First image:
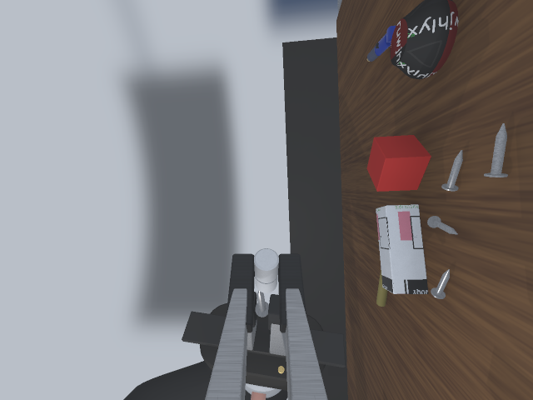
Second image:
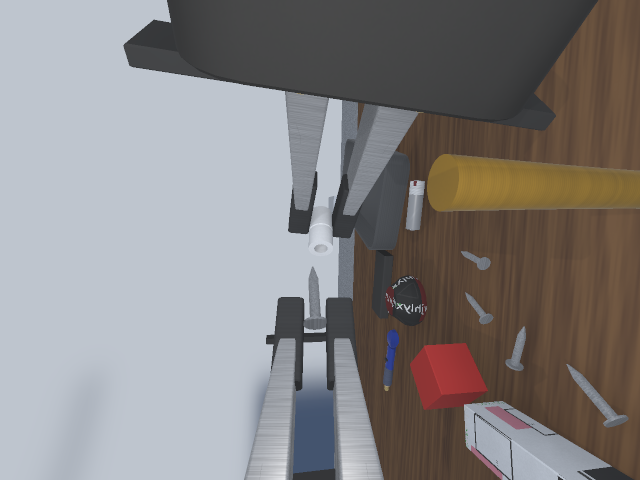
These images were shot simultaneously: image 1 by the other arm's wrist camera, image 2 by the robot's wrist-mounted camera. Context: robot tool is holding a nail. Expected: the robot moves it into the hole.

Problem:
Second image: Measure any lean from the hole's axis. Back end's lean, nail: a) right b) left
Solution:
a
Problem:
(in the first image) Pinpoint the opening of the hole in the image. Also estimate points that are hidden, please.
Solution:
(266, 282)
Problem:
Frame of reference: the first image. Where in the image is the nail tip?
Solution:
(259, 290)
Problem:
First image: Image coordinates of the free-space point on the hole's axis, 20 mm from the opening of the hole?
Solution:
(266, 298)
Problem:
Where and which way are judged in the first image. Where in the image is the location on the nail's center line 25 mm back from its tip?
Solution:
(262, 307)
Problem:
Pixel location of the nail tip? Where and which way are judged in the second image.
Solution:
(312, 266)
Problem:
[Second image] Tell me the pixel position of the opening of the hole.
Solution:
(320, 248)
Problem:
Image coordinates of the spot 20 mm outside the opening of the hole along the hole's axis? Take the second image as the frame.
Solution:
(321, 285)
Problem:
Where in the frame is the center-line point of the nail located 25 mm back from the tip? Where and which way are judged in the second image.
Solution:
(315, 318)
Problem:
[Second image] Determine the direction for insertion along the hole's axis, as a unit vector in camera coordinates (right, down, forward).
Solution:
[-0.01, -0.75, 0.66]
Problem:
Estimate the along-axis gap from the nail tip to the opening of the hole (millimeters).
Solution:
10.6 mm
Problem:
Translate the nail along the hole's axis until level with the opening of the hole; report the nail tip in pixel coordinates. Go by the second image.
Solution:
(312, 248)
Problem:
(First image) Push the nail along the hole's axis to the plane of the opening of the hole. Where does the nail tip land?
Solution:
(259, 281)
